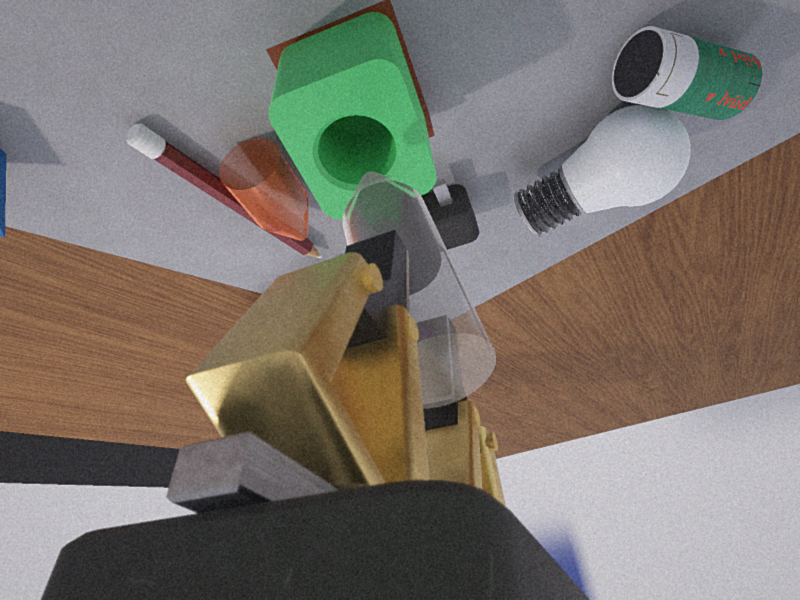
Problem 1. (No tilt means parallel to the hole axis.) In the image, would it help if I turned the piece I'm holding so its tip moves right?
Yes

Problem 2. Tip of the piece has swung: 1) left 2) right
1

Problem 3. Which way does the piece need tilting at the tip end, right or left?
Right

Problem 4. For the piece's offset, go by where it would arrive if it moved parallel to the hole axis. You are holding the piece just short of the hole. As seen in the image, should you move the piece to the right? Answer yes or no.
No

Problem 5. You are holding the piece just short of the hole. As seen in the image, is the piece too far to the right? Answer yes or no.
Yes

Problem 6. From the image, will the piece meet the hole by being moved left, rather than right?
Yes

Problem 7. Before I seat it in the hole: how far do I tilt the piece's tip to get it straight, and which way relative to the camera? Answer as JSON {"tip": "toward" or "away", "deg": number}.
{"tip": "toward", "deg": 4.5}

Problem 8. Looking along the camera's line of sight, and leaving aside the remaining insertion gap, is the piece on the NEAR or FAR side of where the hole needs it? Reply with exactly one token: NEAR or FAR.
FAR

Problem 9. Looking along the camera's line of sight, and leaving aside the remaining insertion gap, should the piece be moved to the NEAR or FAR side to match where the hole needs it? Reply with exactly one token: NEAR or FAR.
NEAR

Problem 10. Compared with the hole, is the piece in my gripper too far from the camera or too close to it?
It's too far from the camera.
